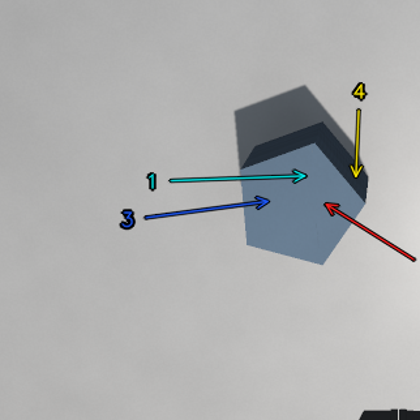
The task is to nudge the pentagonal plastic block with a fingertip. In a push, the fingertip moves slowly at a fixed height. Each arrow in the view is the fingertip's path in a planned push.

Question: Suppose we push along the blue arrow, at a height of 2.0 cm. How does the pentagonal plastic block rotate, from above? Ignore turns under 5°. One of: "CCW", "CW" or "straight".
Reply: straight

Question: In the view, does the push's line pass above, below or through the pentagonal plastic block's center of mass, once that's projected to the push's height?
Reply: Through it

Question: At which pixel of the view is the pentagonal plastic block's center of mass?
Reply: [302, 191]

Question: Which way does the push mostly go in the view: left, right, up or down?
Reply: right
